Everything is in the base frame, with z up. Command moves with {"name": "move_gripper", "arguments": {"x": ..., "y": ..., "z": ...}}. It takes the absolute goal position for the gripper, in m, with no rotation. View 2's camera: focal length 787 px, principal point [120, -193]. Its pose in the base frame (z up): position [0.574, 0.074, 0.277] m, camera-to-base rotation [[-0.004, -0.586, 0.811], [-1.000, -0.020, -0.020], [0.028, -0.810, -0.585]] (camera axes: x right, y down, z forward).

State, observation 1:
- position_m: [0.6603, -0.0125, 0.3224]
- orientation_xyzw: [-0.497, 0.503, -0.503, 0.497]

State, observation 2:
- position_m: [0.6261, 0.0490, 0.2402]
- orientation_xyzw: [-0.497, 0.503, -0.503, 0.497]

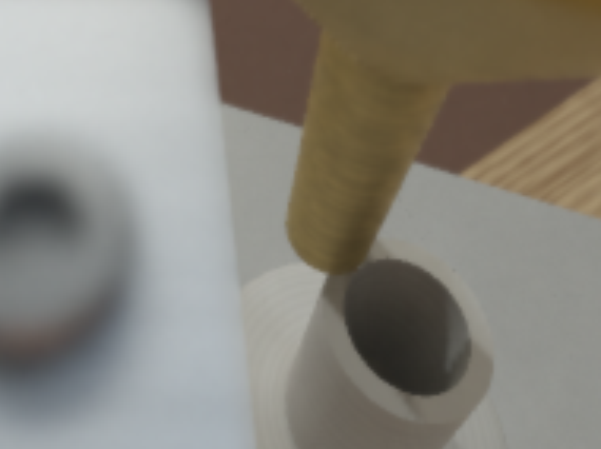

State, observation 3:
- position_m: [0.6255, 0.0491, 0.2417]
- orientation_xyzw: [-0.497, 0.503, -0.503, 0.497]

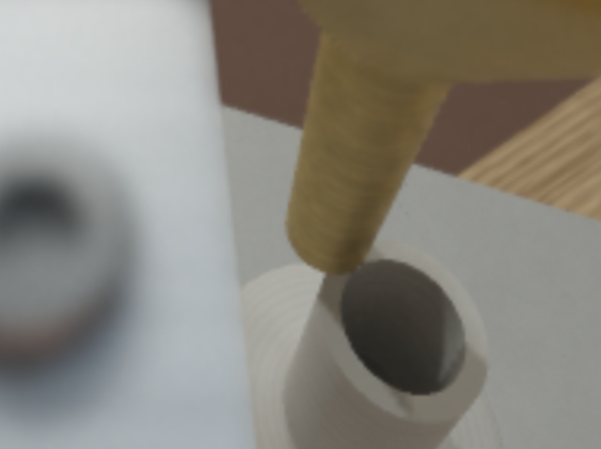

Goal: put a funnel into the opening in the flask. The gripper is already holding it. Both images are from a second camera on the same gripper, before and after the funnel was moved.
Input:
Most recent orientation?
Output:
[-0.497, 0.503, -0.503, 0.497]
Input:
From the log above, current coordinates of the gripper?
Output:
[0.6255, 0.0491, 0.2417]
